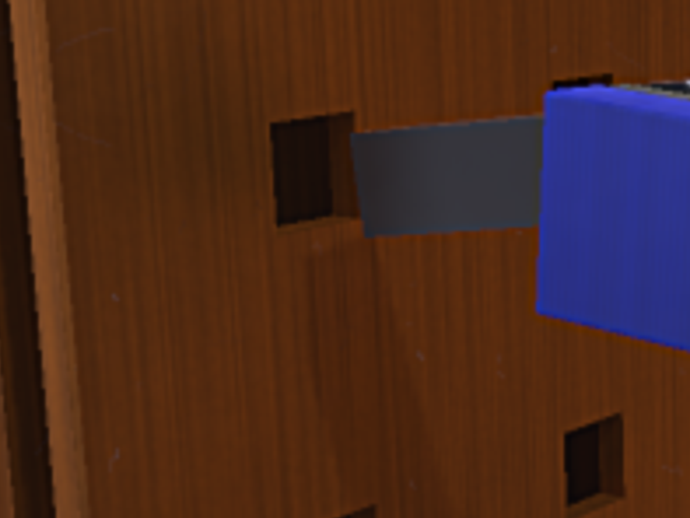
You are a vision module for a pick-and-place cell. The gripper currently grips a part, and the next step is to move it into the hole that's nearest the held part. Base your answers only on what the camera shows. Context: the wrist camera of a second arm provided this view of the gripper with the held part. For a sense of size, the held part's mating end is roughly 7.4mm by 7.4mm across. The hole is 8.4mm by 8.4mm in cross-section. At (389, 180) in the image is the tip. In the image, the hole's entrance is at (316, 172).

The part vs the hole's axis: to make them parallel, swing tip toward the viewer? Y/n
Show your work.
If it were straight, the part would be seen about 47° from end-on
It's seen about 52° from end-on
Its back end leans 52 - 47 = 5° away from the viewer, so its tip points toward the viewer
Answer: No

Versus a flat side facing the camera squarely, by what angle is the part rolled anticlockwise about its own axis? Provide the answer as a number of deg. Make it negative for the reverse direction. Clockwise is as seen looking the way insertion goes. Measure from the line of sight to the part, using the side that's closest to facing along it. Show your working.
Across its tip, its midline runs from (382, 129) to (396, 231)
Square to the camera, that would run from (384, 129) to (395, 231)
So it's rolled about 3° anticlockwise
Answer: 3

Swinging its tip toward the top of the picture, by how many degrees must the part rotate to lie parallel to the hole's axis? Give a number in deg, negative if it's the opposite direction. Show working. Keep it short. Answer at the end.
Tip at (389, 180)
10 mm back along its center line: (505, 171)
If it were straight, that would be at (496, 193)
The difference has a component of 22.6 px toward the top of the picture
At about 14.13 px/mm, that's 22.6 / 14.13 = 1.6 mm
Its back end leans asin(1.6 / 10) = 9° that way, so its tip points toward the bottom of the picture
Answer: 9
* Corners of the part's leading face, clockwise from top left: (349, 134), (414, 125), (428, 224), (364, 237)

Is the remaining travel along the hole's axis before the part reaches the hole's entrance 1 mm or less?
No
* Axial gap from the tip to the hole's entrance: 7.2 mm
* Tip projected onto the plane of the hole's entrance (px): (316, 171)
